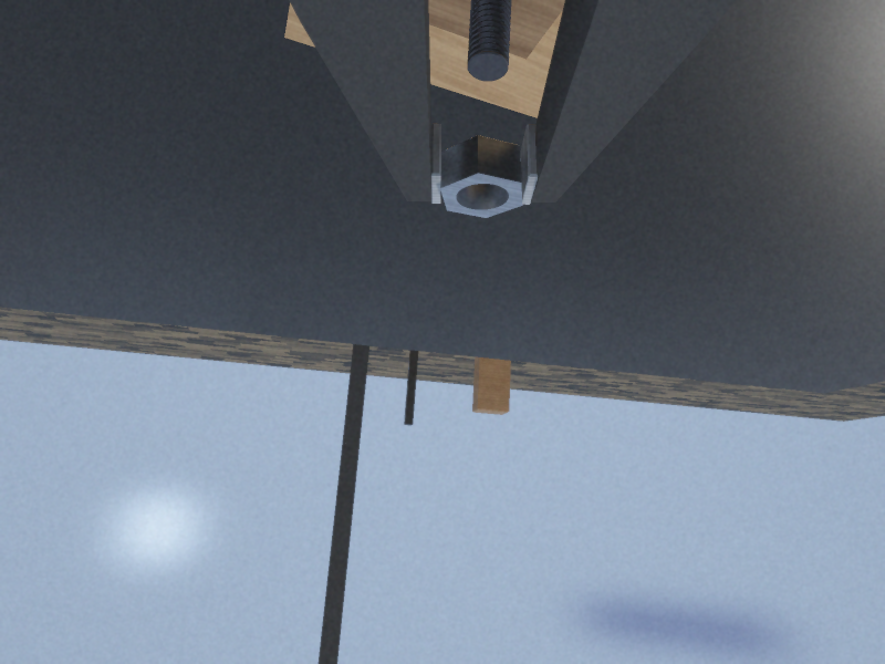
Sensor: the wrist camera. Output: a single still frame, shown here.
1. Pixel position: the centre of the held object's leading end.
(482, 160)

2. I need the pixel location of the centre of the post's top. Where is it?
(487, 68)

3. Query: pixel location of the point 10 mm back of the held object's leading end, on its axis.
(482, 196)

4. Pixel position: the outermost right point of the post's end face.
(508, 68)

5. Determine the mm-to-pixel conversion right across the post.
3.6

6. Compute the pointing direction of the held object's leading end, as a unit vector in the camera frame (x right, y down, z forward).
[0.01, -0.96, 0.27]

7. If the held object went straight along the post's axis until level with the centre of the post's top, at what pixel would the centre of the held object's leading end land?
(487, 46)

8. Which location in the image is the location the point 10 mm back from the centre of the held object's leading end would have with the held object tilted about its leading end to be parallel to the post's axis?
(480, 196)

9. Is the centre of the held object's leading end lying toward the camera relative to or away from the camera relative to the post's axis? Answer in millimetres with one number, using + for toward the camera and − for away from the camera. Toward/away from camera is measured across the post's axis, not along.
+8

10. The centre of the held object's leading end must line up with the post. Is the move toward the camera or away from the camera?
away

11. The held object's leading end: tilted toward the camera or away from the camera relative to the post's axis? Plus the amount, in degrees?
0°

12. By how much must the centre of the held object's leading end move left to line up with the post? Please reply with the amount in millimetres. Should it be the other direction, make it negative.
0

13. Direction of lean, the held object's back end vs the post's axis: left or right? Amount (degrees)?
3° right

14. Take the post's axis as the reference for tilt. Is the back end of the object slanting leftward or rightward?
It slants rightward.
